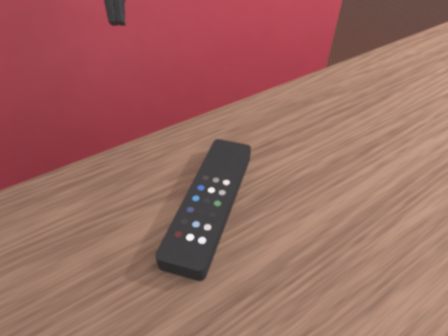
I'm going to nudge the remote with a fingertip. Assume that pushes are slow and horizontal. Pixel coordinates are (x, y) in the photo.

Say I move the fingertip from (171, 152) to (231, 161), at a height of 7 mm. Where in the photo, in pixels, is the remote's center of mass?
(210, 198)

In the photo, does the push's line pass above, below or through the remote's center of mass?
Above it

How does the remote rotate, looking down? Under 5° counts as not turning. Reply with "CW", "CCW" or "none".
CW
